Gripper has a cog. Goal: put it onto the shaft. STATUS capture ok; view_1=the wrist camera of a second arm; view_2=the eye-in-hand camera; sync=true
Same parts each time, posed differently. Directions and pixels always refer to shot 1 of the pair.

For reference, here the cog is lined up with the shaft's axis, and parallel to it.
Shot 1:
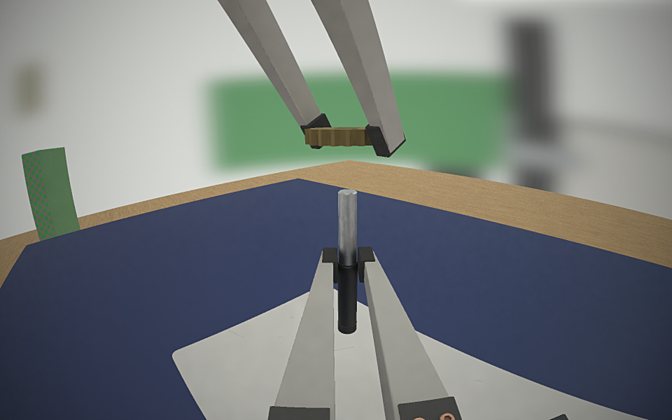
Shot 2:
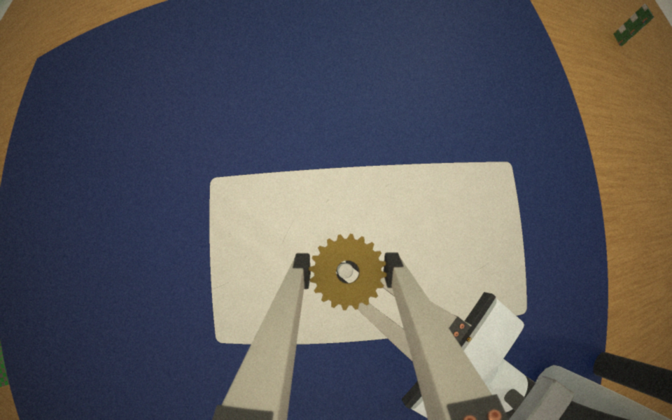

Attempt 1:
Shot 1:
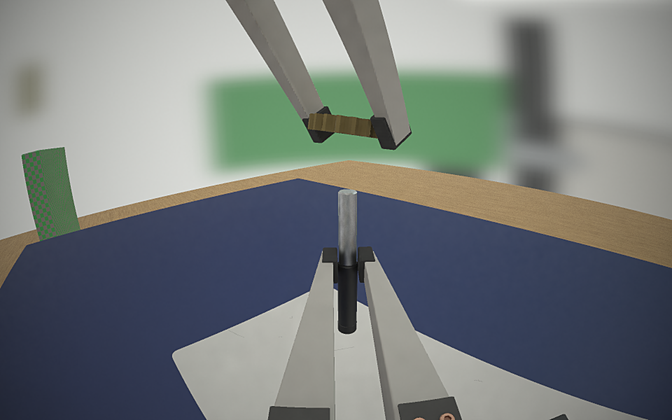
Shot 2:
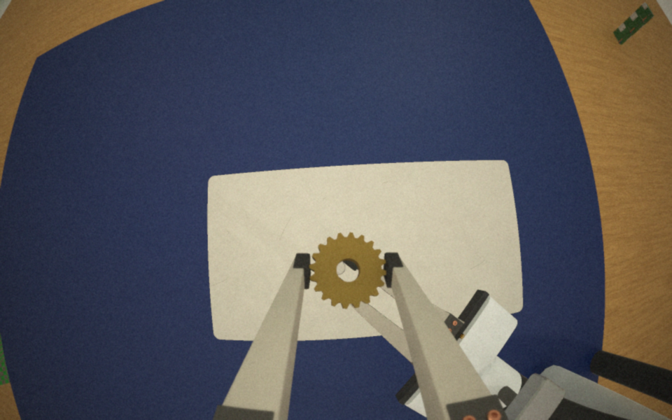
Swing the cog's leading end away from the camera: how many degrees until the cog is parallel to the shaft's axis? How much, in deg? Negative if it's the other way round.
3

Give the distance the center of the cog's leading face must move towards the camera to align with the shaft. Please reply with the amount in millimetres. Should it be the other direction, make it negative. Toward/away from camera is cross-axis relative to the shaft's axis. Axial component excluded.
-5

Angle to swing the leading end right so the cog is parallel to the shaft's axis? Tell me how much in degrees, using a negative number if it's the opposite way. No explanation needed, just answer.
8
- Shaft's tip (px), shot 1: [347, 191]
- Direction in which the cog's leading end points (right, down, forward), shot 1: [-0.13, 0.96, 0.24]
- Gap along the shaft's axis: 30 mm

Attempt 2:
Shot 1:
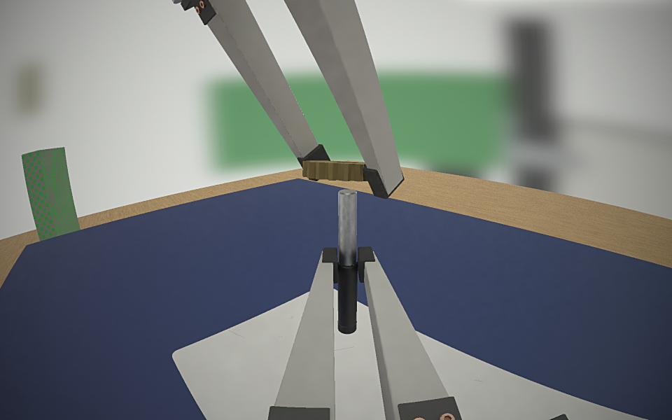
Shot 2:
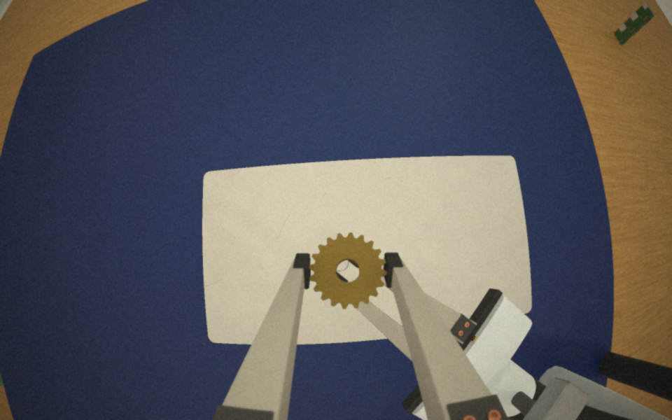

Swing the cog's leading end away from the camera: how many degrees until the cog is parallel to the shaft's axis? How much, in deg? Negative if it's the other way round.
7

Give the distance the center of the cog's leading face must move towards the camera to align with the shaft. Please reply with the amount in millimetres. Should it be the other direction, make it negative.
-6

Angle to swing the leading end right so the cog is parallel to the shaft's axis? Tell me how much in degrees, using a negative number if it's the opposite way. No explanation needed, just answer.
3
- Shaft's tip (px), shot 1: [347, 191]
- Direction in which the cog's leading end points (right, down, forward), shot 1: [-0.04, 0.98, 0.18]
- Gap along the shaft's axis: 9 mm
